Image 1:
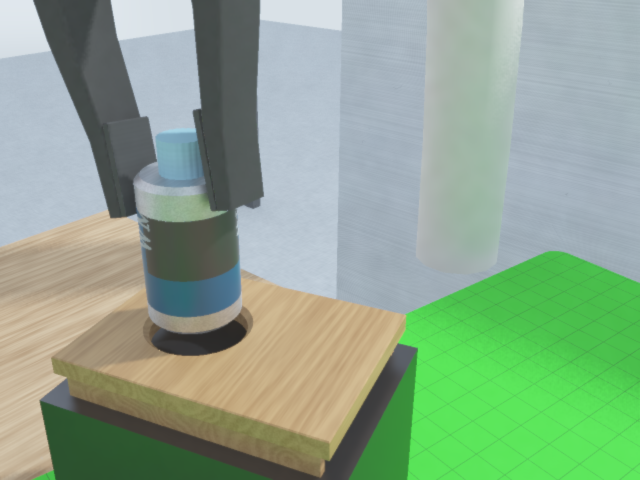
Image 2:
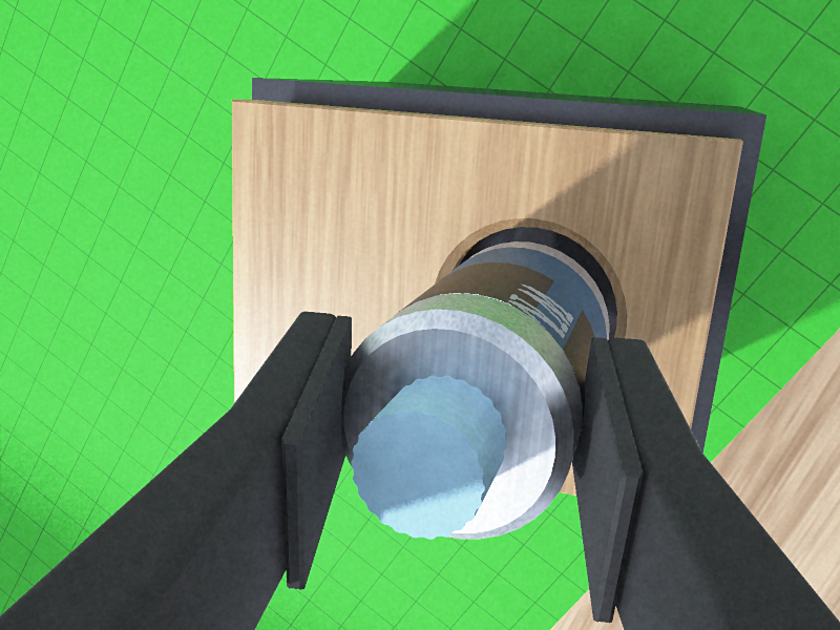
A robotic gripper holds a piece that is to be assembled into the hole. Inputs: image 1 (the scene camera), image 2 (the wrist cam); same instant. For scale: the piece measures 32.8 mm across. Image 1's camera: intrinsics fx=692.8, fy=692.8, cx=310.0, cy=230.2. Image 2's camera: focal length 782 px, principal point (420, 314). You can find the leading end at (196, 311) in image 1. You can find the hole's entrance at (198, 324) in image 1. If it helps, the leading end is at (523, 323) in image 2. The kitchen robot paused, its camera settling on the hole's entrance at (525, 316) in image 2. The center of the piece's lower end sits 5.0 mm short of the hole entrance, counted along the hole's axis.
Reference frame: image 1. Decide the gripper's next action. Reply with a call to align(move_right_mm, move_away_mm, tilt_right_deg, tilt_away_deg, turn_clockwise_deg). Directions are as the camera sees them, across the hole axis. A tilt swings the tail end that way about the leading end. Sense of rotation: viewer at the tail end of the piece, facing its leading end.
align(0.5, -0.3, 0, 0, 0)
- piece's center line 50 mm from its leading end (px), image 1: (185, 180)
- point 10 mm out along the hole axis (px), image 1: (196, 300)
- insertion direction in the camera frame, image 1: [0.00, 0.91, 0.42]
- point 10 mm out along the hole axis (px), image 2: (514, 330)
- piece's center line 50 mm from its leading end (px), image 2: (451, 425)
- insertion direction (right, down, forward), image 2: [0.32, -0.26, 0.91]
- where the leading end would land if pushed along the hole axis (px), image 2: (528, 316)
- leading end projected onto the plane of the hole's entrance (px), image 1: (197, 323)
